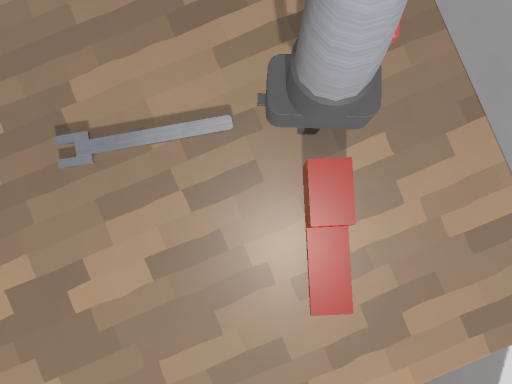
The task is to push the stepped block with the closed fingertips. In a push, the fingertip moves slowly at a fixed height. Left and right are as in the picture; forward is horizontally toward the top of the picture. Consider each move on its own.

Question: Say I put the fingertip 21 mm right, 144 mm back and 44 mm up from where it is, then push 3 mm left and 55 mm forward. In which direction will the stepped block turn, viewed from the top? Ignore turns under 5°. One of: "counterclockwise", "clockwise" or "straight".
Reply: straight

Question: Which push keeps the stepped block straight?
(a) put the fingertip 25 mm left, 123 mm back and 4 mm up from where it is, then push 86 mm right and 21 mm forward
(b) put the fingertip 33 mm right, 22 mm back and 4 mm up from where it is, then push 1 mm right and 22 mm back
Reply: (b)

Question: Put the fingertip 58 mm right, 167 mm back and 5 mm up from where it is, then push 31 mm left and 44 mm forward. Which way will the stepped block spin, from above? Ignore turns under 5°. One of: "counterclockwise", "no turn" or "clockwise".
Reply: clockwise
